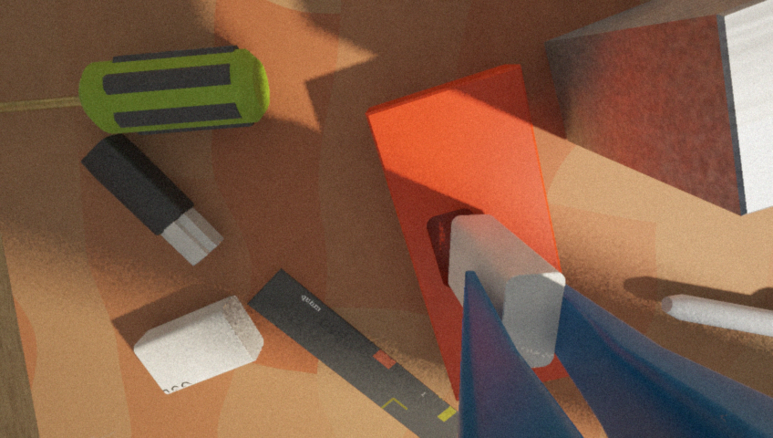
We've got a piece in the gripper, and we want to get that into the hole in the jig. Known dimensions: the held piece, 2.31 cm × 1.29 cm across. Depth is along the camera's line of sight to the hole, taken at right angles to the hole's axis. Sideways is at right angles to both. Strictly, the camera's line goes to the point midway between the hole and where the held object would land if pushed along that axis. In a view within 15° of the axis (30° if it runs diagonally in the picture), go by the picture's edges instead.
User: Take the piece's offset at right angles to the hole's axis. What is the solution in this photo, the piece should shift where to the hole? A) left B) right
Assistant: A

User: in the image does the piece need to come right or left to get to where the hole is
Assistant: left

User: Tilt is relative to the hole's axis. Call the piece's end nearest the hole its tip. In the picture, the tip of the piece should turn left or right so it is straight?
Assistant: right

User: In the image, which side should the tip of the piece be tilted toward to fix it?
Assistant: Right

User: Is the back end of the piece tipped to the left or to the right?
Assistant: right

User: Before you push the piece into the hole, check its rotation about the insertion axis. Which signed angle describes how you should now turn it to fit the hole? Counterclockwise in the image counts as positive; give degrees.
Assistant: +17°

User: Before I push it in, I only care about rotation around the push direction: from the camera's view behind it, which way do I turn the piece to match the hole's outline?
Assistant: Counterclockwise

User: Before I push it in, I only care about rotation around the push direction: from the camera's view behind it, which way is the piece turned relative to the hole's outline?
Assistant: Clockwise
